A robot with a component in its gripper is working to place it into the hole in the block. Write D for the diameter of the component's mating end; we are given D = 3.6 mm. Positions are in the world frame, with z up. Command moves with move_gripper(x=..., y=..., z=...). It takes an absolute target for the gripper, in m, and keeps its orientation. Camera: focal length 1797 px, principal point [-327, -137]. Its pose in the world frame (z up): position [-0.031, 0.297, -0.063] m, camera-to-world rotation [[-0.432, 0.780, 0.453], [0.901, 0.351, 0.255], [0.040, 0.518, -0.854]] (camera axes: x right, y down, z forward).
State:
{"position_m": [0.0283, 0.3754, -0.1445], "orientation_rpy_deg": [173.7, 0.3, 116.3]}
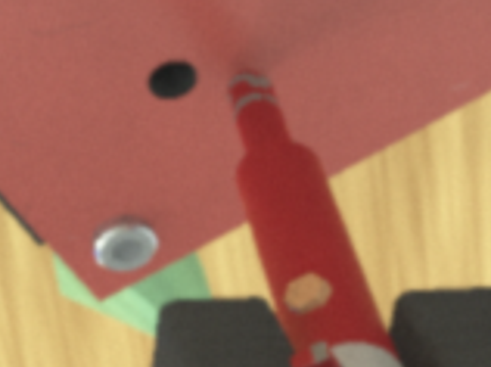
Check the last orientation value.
[173.7, 0.3, 116.3]
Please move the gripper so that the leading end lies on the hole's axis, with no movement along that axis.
move_gripper(x=0.0312, y=0.3704, z=-0.1445)
